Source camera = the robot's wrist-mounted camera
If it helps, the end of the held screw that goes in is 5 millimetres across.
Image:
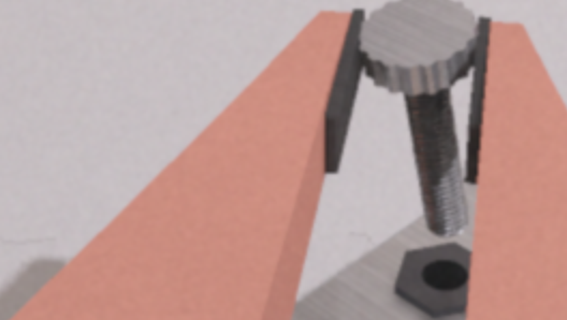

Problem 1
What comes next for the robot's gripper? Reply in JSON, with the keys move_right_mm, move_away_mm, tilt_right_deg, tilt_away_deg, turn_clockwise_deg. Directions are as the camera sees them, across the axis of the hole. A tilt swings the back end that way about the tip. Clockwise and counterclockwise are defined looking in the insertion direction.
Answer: {"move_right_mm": 0.0, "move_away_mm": -0.8, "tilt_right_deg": 9, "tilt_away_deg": 5, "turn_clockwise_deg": 0}
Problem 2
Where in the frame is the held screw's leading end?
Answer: [447, 223]
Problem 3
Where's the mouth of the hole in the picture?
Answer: [444, 275]
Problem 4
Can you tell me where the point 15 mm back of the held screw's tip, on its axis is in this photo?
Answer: [431, 121]
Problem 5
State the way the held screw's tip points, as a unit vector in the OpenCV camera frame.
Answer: [0.14, 0.75, 0.65]
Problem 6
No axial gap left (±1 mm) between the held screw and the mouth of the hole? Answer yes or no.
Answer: No
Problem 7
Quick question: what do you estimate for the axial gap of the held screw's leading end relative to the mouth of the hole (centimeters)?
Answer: 0.70
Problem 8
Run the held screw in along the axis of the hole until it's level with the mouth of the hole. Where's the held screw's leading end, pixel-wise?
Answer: [445, 270]
